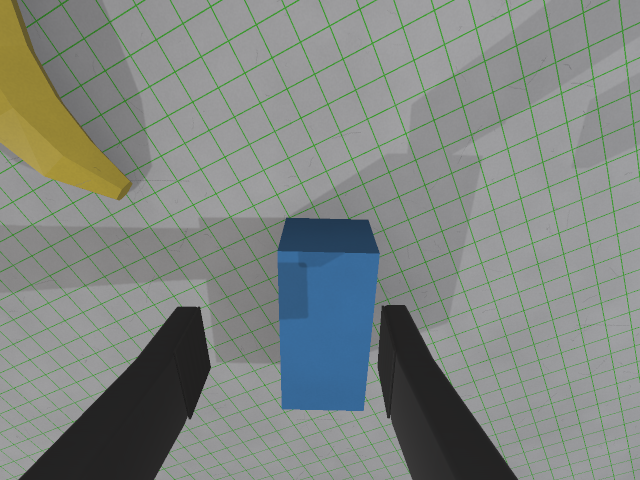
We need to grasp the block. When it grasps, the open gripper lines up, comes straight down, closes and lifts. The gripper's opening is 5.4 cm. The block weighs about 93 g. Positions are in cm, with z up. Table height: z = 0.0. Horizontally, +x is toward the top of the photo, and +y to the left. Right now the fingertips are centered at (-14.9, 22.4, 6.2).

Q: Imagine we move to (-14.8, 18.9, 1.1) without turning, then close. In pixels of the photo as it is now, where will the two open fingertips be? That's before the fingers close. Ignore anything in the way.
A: (319, 261) and (441, 260)

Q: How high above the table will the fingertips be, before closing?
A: 1.1 cm

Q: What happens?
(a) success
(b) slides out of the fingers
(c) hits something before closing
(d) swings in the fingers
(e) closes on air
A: c
